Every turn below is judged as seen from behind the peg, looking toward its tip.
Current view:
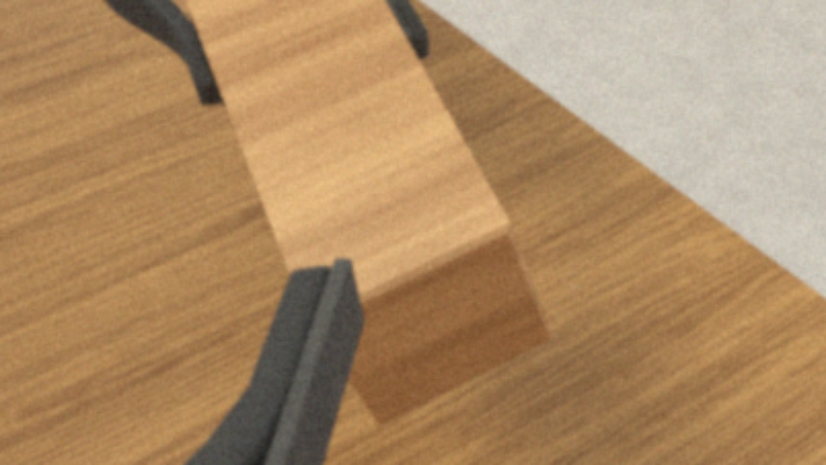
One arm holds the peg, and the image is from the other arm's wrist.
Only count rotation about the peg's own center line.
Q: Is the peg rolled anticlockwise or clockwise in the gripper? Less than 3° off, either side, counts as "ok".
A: clockwise
